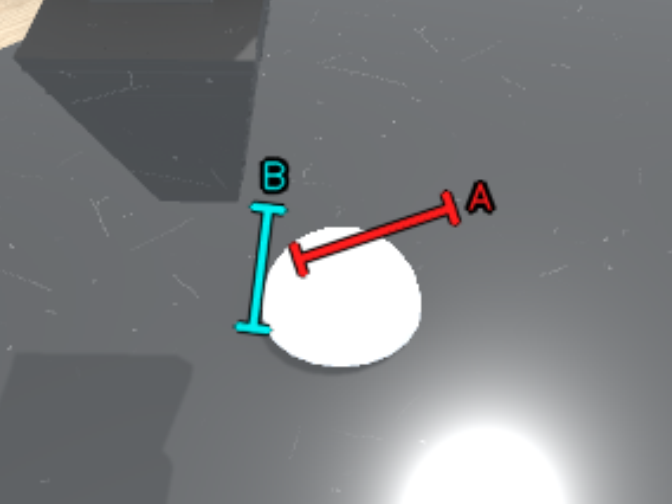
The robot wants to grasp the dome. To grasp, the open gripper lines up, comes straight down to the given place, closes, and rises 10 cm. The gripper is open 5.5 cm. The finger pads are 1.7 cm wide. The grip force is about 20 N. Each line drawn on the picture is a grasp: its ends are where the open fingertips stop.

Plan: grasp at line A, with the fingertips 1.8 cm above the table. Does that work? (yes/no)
no
